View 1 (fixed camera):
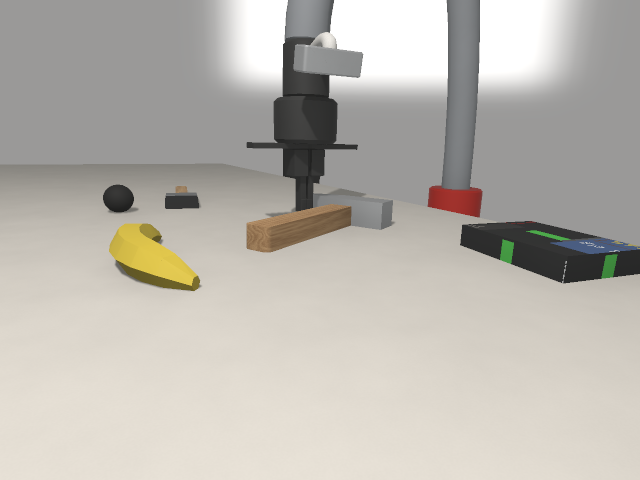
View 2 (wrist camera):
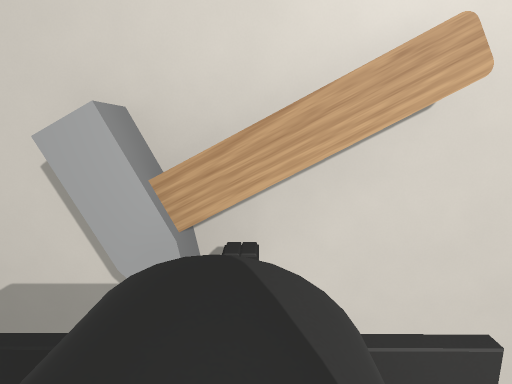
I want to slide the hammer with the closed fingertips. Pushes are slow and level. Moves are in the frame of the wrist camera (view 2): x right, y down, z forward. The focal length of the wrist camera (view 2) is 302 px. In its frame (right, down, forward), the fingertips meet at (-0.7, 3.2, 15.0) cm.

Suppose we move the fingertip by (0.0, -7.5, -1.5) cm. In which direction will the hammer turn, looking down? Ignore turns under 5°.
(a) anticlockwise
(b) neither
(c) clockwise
a
